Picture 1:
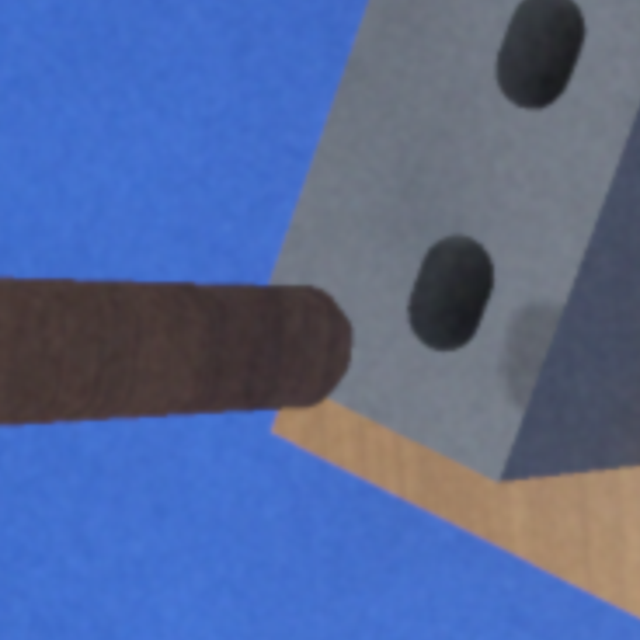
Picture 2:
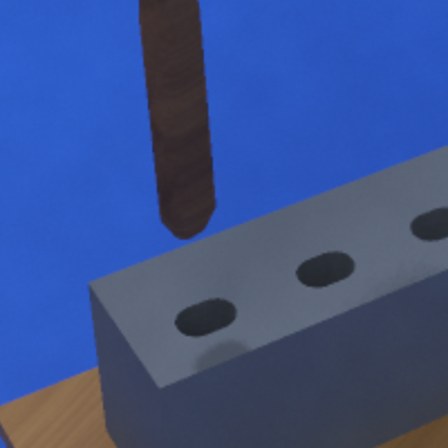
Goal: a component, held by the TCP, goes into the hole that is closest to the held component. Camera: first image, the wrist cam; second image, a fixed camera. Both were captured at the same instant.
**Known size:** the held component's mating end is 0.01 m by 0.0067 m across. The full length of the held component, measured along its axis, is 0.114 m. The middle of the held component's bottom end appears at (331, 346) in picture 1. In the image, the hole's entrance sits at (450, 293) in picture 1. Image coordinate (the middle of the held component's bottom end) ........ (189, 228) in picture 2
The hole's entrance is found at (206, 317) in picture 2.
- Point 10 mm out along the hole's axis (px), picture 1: (398, 291)
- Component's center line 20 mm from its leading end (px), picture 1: (192, 348)
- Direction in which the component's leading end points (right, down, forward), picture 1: [0.41, -0.02, 0.91]
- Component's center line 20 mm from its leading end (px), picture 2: (181, 136)
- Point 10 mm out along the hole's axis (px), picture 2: (202, 276)
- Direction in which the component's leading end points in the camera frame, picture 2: [-0.02, 0.80, 0.60]
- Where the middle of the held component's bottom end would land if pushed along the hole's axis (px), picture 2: (198, 340)
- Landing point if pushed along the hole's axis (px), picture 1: (476, 346)
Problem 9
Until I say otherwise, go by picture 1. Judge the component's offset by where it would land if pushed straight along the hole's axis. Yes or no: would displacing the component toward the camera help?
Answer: No
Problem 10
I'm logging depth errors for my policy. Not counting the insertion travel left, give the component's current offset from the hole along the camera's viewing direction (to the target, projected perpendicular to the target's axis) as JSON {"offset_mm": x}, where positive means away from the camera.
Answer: {"offset_mm": -2.8}
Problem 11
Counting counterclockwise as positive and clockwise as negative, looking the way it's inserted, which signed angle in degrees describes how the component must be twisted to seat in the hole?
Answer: -15°
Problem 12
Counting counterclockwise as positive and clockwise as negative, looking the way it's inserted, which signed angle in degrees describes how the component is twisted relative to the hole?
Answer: 15°
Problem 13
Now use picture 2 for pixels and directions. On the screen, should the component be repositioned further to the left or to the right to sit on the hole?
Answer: It should be repositioned further to the right.
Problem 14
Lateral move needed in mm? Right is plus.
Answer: 1.6 mm
